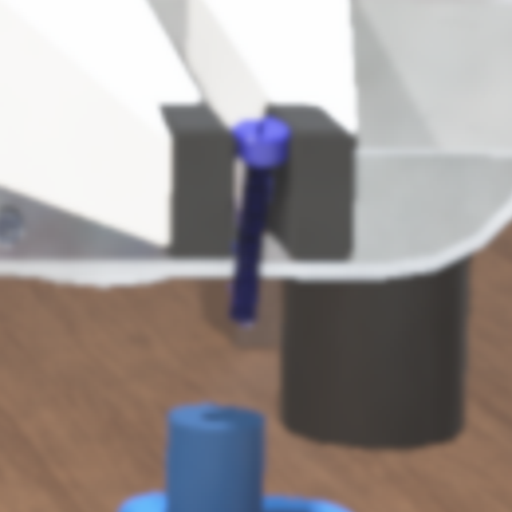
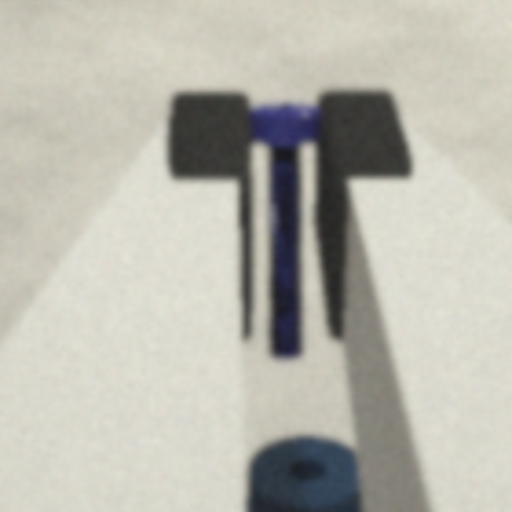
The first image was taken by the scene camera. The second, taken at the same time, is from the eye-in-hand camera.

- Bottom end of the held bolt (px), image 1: [242, 318]
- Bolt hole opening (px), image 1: [217, 417]
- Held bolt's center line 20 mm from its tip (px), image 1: [260, 134]
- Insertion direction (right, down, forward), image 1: [-0.03, 0.99, 0.10]
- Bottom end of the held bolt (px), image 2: [285, 355]
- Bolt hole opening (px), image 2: [307, 469]
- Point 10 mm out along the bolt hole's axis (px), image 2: [310, 374]
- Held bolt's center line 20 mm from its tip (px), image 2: [284, 116]
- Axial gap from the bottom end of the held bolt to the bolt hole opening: 10.6 mm
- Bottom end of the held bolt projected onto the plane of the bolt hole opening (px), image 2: [283, 455]
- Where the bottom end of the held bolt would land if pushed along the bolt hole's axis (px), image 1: [239, 422]
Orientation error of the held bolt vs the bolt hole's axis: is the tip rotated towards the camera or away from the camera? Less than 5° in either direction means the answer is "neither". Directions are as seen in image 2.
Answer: Towards
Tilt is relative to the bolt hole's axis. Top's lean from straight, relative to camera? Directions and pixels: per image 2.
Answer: 14° away from the camera.
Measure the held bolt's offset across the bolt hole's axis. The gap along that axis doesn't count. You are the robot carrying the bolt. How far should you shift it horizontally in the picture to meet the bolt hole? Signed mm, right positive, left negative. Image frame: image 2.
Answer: +2.0 mm
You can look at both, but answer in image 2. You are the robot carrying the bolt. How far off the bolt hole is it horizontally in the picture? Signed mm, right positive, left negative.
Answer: -2.0 mm
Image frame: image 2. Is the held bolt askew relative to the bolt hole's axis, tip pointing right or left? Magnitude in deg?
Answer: Right, 2°
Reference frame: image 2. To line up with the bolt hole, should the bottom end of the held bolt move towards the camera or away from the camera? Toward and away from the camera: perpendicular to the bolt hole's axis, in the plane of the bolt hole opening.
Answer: Towards
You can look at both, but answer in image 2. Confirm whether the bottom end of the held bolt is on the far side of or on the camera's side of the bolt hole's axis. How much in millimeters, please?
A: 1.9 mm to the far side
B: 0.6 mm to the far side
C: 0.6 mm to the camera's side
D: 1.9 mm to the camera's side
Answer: A
